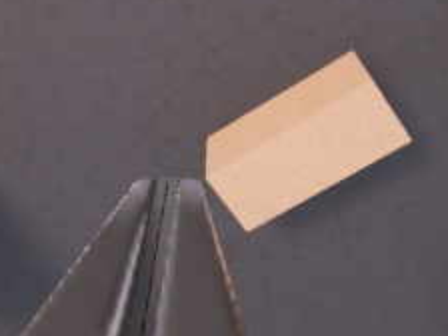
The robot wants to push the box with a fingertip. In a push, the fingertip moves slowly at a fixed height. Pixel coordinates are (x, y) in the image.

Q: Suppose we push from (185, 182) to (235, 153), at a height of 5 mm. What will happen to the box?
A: It slides along with almost no turn.
